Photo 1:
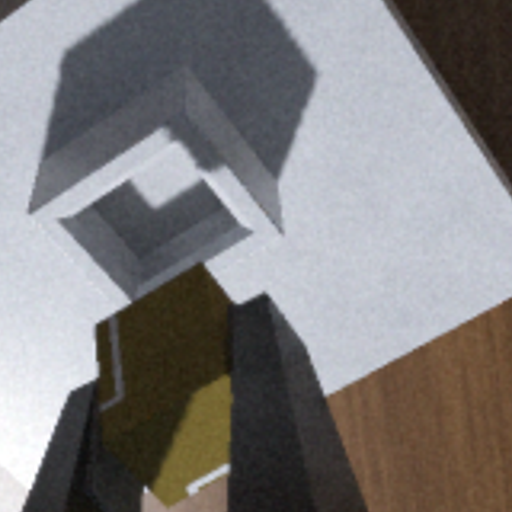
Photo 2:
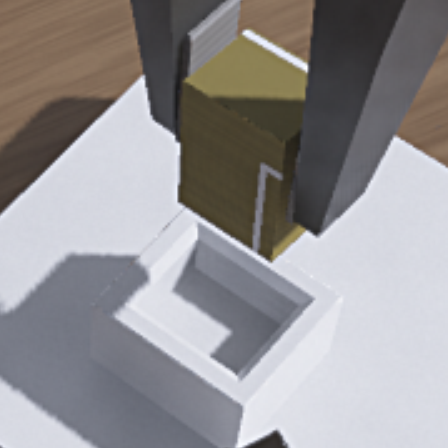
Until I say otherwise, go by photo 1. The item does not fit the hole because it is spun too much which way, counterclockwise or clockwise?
clockwise
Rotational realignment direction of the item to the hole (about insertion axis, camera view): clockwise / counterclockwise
counterclockwise
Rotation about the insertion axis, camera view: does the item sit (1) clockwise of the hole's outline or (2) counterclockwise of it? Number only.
1
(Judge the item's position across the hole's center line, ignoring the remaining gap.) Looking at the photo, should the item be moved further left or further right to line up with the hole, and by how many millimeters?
Further left, 3.8 mm
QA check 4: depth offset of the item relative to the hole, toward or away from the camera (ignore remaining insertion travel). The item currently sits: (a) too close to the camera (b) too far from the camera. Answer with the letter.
b
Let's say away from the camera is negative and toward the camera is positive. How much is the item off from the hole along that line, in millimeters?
-5.8 mm
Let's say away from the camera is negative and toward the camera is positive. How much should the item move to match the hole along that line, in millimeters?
+5.8 mm
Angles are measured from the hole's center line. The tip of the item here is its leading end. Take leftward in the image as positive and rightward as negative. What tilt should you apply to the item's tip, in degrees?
-7°
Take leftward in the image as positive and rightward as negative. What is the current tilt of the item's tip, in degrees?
7°
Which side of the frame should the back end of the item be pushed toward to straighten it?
Left
